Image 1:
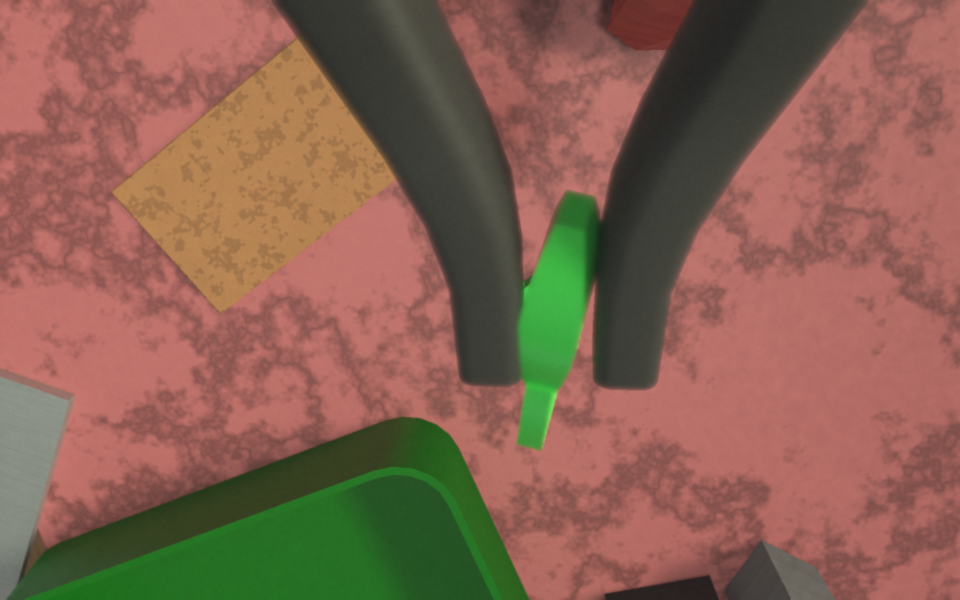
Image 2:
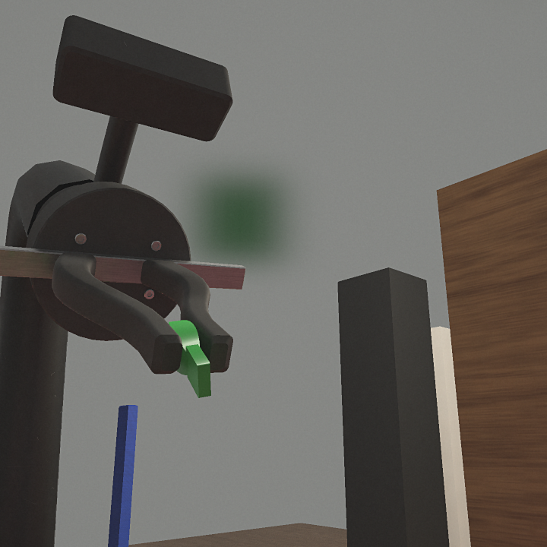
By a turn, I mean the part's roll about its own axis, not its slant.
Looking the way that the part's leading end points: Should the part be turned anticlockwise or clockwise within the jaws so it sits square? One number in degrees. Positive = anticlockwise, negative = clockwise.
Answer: +12
